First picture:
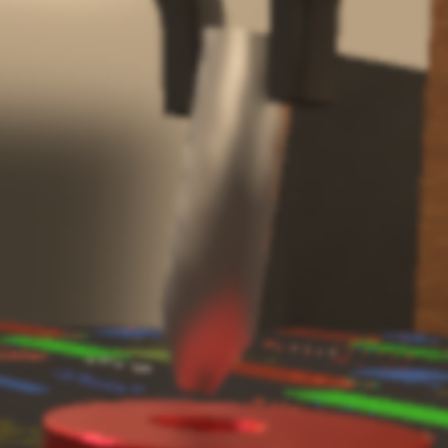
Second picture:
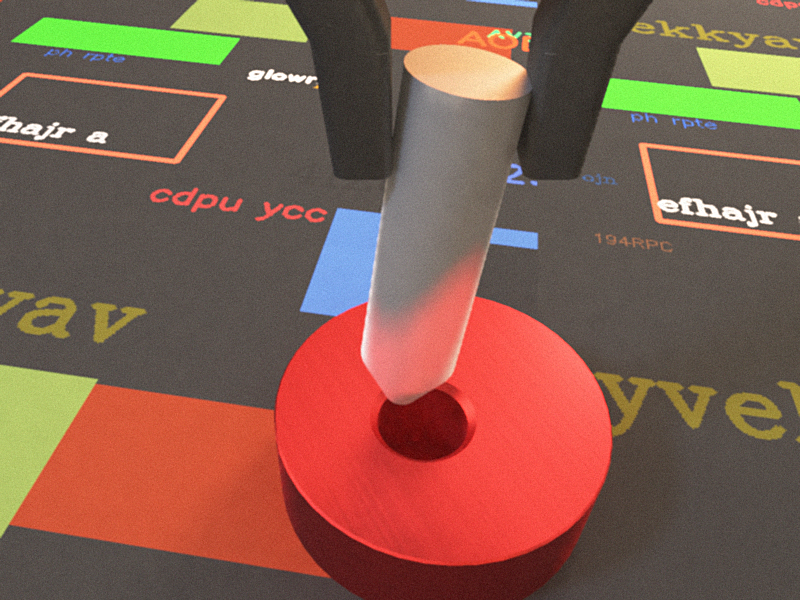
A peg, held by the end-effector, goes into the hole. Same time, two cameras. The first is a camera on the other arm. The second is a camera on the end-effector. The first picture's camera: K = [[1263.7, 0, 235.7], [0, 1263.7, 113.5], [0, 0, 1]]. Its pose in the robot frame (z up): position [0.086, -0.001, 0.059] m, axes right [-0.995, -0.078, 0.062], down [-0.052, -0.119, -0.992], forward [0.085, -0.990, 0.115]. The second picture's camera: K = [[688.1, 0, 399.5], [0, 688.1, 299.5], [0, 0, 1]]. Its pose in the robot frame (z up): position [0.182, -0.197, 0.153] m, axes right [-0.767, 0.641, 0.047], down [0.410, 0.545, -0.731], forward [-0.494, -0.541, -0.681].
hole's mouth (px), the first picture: [206, 423]
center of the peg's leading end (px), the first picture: [196, 388]
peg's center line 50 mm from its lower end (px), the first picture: [234, 153]
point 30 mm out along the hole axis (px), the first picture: [215, 276]
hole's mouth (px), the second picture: [423, 417]
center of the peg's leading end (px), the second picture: [400, 392]
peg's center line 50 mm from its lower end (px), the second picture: [440, 206]
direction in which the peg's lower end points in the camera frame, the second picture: [-0.14, 0.75, 0.64]
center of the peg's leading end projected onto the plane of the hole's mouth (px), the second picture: [399, 409]
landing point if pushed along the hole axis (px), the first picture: [194, 419]
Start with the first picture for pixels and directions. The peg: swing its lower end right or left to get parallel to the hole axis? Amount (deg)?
right, 6°
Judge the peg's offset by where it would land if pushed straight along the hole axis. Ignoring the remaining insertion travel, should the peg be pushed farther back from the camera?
No.
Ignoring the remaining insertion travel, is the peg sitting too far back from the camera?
Yes.
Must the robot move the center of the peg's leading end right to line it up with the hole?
yes
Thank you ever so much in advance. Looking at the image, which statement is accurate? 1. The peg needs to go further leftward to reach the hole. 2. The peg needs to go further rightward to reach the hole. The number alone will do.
2
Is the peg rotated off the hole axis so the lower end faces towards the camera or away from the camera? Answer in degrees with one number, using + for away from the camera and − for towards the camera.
2
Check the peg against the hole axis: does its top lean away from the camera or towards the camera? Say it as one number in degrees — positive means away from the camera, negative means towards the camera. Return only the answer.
-2
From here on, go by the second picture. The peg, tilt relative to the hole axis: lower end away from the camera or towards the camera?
towards
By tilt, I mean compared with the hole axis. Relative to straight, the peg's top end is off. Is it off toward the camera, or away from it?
away
